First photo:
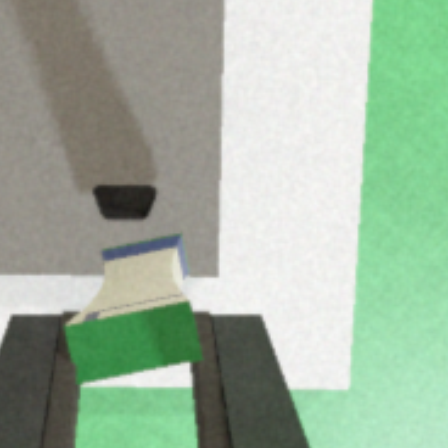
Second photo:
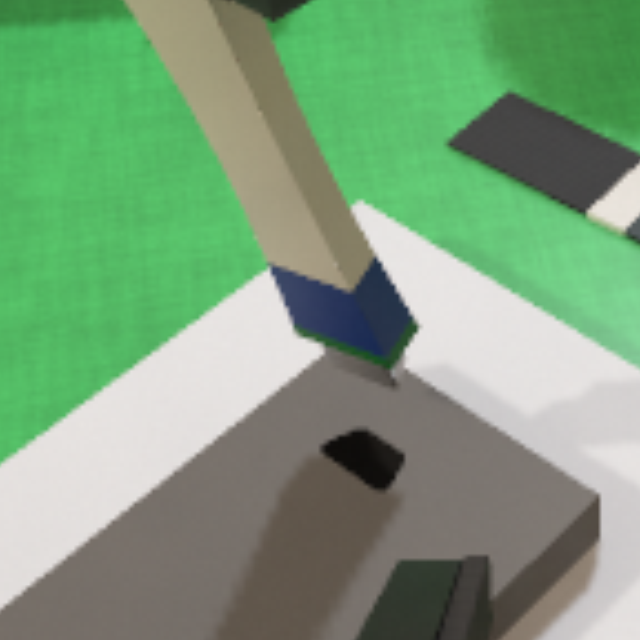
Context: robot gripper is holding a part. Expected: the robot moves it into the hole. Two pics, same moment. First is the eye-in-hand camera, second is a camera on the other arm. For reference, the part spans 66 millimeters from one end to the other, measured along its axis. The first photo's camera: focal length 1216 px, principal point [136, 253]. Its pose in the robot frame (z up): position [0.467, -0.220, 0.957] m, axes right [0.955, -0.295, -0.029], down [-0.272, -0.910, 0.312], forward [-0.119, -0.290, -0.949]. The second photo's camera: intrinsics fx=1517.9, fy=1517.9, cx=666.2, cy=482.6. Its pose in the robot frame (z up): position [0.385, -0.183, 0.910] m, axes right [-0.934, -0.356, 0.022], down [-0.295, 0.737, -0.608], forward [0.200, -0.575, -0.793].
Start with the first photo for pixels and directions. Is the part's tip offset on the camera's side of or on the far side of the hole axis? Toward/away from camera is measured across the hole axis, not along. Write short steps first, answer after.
The first photo: tip at [146, 255], hole at [125, 202]
The second photo: tip at [374, 362], hole at [367, 456]
Let g be the gap along the axis, d the offset away from the first photo's camera, and s the offset to the right in the first photo
s ≈ 3.8 mm
In the first photo it looks 7.0 mm out along the axis: 0.28 g + 0.96 d - 0.04 s = 7.0
In the second photo it looks 9.3 mm out along the axis: 0.64 g + 0.39 d + 0.67 s = 9.3
Solving: g = 7.3 mm, d = 5.3 mm
Answer: far side

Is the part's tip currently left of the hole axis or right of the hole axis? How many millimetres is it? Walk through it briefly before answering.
Tip at [146, 255], hole at [125, 202]
Gap along the axis ≈ 7.4 mm
Pushed straight in, it lands at [147, 239]
Its miss has a component of 25.8 px right
Scale that way ≈ 6.81 px/mm
Offset = 25.8 / 6.81 = 3.8 mm
Answer: 3.8 mm right

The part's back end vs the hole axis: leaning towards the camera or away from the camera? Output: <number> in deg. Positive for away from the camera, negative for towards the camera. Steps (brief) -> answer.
If it were straight, the part would be seen about 18° from end-on
It's seen about 7° from end-on
Its back end leans 18 - 7 = 11° towards the camera, so its tip points away from the camera
Answer: -11

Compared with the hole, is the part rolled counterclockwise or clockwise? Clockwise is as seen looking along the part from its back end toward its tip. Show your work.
Across its tip, its midline runs from [117, 261] to [174, 249]
Matched to the hole, that would run from [116, 255] to [175, 255]
So it's rolled about 12° counterclockwise
Answer: counterclockwise
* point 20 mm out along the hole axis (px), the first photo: [119, 244]
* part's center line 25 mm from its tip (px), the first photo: [142, 279]
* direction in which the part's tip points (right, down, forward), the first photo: [0.02, -0.12, 0.99]
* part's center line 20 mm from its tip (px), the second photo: [314, 244]
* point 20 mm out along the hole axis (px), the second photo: [338, 323]
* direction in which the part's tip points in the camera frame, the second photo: [0.11, 0.47, 0.87]
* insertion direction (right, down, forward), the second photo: [-0.02, 0.61, 0.79]
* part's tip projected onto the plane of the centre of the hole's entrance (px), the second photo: [383, 409]

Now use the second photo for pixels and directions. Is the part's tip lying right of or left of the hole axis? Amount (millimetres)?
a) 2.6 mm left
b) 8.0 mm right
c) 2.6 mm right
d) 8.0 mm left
c
